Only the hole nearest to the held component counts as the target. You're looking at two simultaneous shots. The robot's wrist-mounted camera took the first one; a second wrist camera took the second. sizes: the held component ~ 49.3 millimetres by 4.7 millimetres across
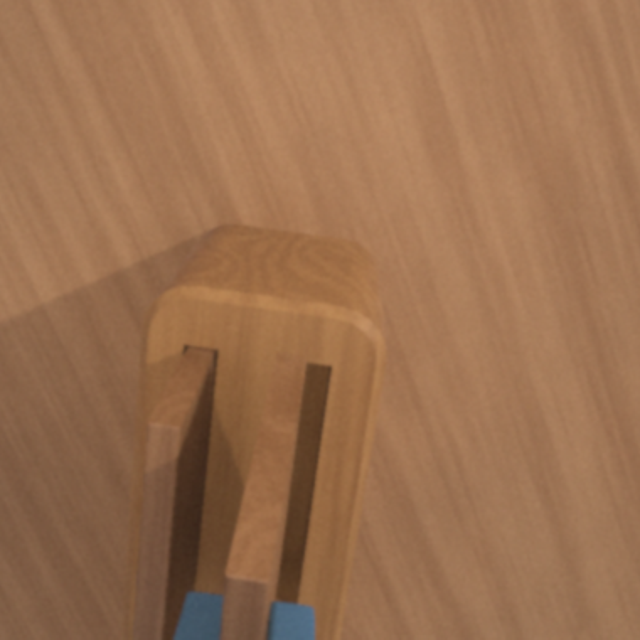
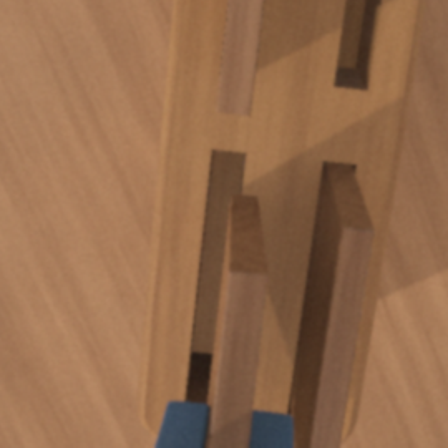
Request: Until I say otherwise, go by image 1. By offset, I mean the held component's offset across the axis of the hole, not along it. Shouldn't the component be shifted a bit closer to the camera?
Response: No
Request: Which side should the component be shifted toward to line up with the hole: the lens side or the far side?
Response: the far side
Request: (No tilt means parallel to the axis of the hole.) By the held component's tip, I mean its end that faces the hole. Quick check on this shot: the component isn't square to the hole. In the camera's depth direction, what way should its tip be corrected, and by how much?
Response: Away from the camera, 10°
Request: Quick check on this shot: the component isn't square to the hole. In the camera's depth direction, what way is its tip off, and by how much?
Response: Toward the camera, 10°
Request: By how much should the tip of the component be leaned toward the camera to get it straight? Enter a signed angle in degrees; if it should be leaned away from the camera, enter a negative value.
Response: -10°
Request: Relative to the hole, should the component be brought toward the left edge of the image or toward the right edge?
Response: It should be brought toward the right edge.
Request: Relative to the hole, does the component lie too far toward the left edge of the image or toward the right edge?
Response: It lies too far toward the left edge.
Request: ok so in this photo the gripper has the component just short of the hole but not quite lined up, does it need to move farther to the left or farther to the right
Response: farther to the right
